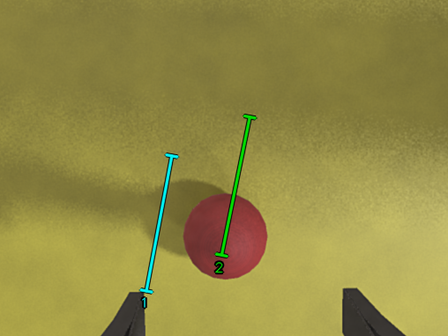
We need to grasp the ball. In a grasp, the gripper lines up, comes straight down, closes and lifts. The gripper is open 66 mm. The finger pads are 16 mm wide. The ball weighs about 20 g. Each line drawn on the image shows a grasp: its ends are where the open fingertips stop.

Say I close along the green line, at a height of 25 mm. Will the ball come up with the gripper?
No
